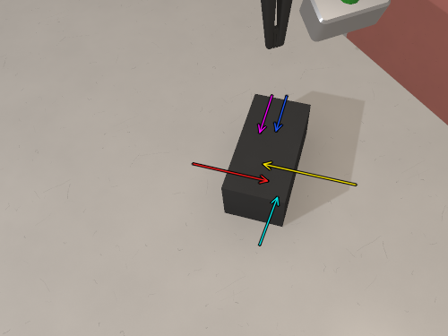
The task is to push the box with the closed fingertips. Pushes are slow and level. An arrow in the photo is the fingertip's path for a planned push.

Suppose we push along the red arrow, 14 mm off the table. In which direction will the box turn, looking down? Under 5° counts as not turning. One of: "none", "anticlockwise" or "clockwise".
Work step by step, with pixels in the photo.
The push goes from (193, 163) to (267, 180).
In the photo, it goes mostly right.
The center of mass is at (268, 158).
The push's line passes below the center of mass.
Pushing right, below the center of mass, turns it counterclockwise.
Answer: anticlockwise
